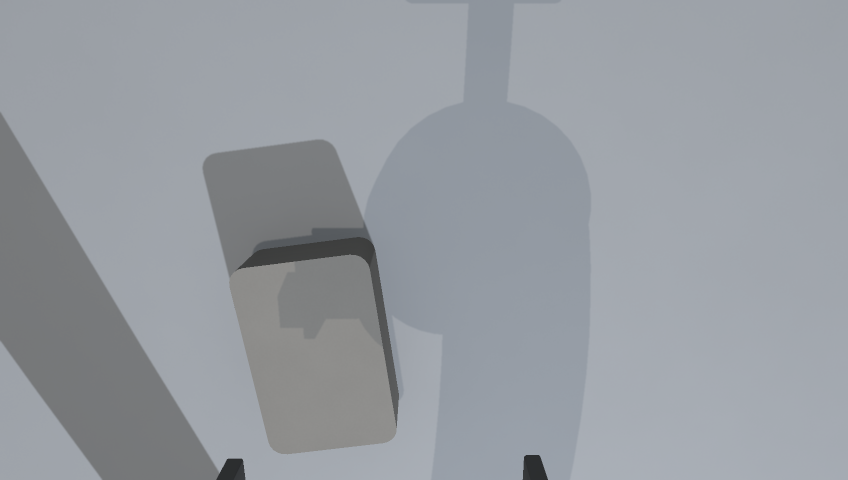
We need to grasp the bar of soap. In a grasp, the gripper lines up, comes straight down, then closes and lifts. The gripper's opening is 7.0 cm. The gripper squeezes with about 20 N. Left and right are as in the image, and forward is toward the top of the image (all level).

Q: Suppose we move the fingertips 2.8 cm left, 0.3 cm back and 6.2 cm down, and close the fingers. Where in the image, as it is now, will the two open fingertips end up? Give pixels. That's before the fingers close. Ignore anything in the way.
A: [224, 360] and [413, 359]

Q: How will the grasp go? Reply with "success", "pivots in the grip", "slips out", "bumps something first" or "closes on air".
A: closes on air
